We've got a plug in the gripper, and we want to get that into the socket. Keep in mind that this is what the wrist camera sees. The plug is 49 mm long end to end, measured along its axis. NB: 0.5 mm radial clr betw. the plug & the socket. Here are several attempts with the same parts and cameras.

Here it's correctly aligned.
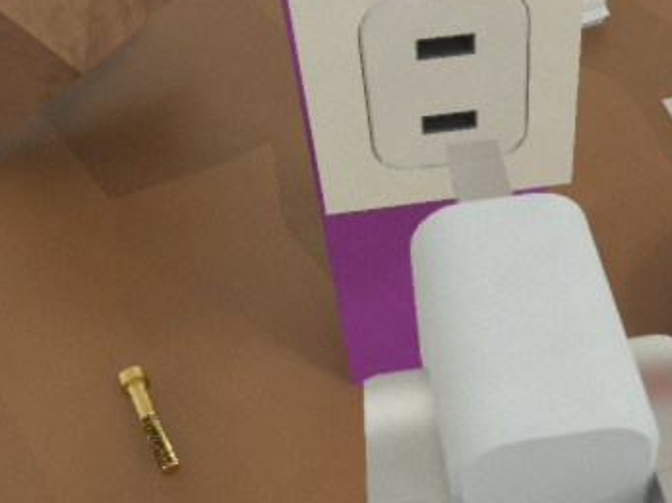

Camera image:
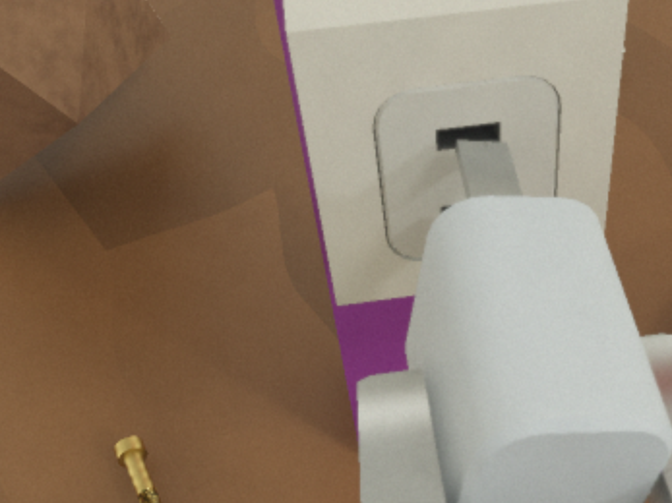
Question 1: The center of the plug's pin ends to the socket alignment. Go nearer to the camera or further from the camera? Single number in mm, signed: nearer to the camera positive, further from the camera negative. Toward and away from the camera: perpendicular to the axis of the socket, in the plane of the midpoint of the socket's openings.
-0.3
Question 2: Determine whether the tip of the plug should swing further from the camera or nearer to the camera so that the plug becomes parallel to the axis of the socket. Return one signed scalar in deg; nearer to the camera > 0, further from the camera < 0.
0
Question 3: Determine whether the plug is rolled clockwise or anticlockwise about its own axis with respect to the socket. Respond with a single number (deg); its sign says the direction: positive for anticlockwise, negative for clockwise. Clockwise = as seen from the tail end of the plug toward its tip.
-12
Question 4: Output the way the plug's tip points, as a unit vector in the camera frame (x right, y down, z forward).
[-0.16, -0.75, 0.64]
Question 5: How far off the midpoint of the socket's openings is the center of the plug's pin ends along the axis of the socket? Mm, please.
2.0 mm

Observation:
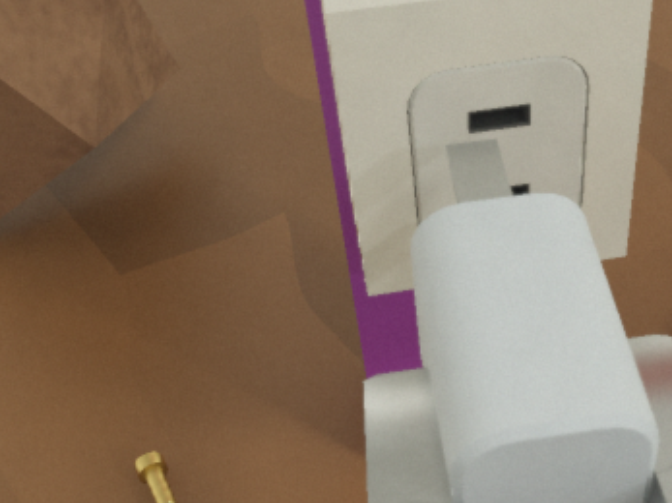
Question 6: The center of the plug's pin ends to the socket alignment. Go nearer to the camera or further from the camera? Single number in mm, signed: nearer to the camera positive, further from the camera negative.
-1.7
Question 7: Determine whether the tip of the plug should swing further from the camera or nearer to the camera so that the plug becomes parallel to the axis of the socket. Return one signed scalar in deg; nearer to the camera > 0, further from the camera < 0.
-3
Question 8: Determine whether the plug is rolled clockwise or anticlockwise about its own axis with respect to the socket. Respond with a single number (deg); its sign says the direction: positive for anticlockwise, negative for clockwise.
0
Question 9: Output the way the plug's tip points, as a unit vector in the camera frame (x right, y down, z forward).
[-0.16, -0.75, 0.64]
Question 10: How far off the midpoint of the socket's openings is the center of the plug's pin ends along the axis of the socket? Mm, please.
5.1 mm
